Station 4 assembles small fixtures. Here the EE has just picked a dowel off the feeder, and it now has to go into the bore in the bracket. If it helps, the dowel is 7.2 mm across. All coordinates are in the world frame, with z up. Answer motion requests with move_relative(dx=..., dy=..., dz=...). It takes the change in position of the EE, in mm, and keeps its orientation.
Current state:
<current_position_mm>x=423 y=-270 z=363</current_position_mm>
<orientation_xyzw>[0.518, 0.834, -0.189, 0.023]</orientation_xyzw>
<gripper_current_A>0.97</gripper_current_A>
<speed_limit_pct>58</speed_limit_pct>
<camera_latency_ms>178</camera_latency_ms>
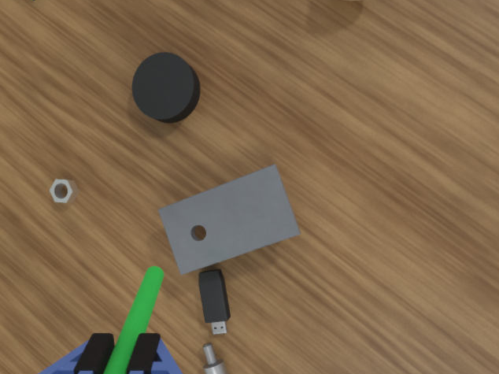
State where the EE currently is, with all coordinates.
x=423 y=-270 z=363
